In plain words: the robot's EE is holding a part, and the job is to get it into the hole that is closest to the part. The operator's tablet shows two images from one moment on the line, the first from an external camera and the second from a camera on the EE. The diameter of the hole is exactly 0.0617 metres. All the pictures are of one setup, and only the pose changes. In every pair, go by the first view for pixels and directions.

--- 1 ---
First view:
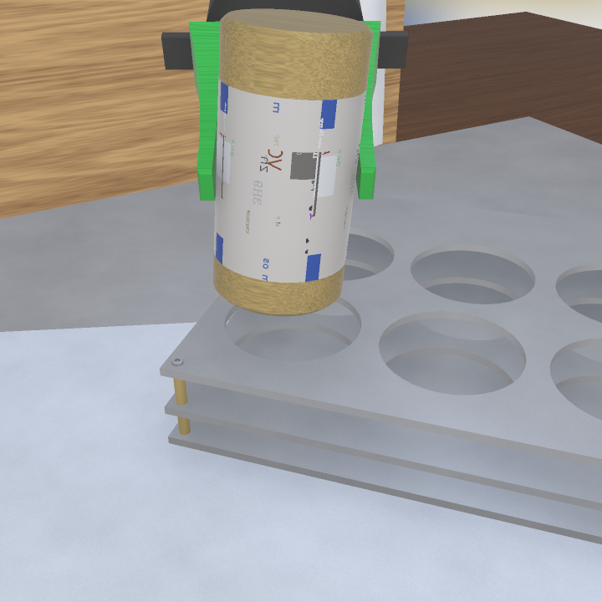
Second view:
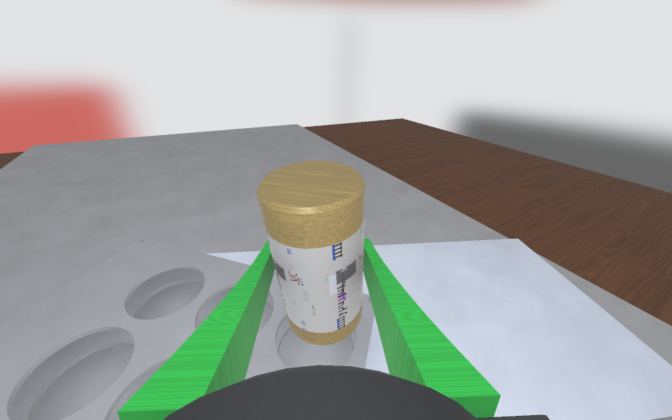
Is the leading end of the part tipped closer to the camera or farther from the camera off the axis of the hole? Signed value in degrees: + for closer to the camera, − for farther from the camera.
+3
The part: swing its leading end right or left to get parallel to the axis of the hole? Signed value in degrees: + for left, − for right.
-5

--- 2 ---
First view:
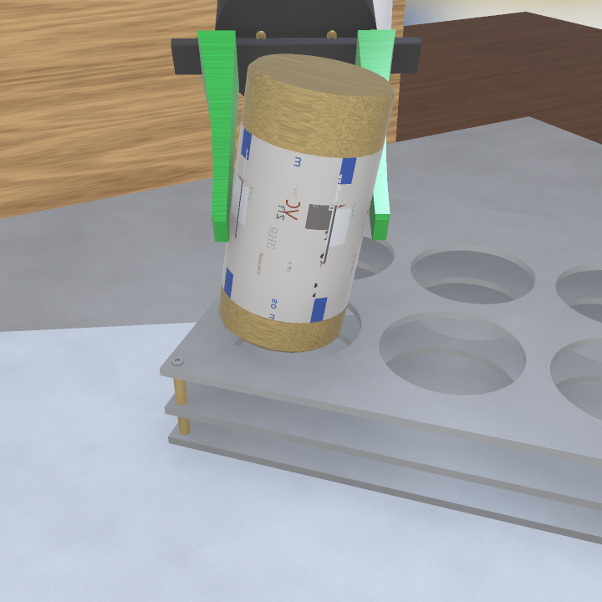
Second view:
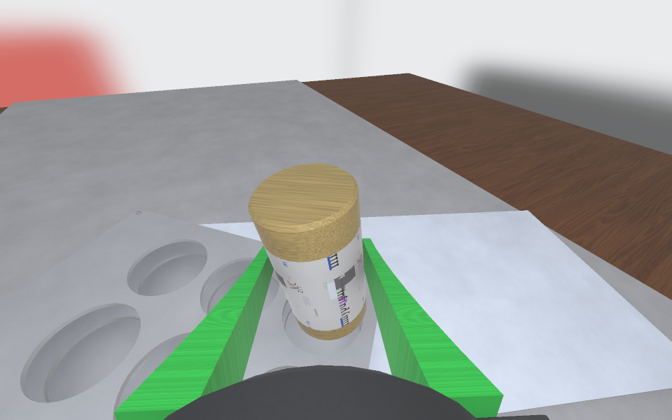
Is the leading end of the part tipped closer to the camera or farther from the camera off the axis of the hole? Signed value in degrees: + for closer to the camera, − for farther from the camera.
0
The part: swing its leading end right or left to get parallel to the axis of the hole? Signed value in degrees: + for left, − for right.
-9

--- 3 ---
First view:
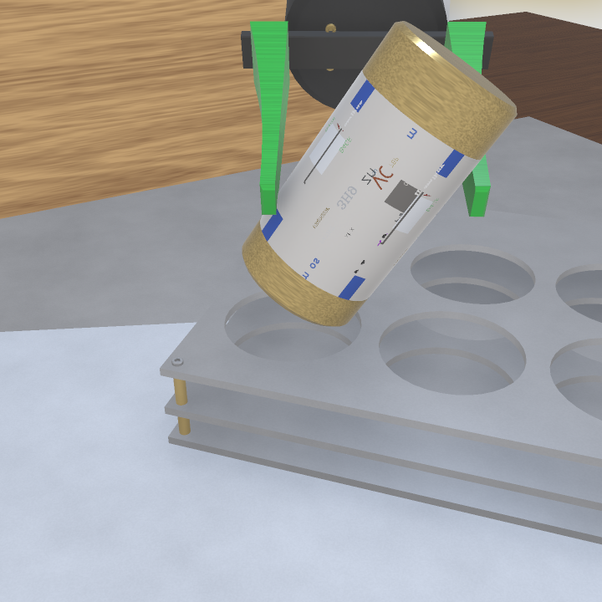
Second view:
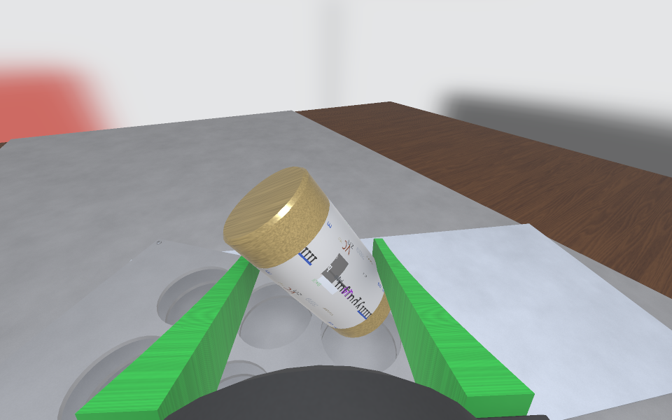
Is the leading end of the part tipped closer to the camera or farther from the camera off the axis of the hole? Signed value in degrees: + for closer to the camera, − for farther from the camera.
+1
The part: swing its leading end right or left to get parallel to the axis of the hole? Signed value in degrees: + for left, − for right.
-33

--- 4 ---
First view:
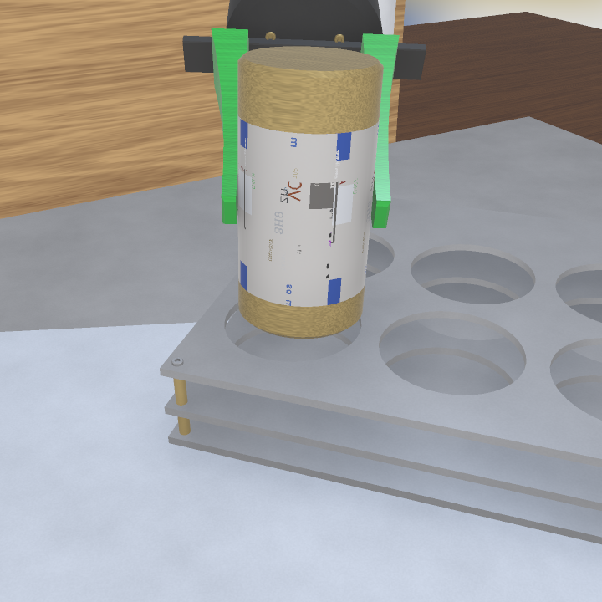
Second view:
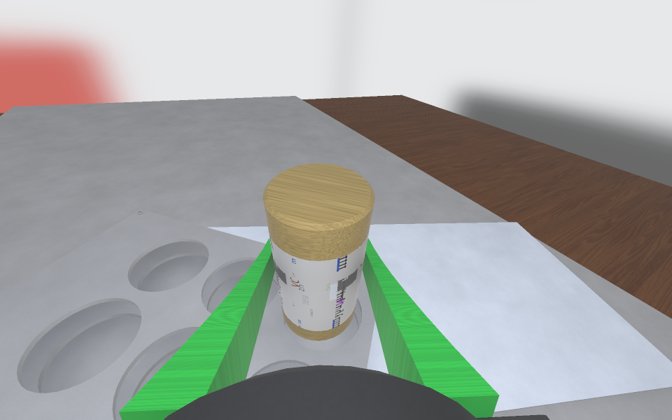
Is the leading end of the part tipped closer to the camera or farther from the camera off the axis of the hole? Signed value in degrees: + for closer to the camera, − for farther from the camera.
+4
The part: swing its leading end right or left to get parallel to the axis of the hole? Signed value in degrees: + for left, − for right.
-2
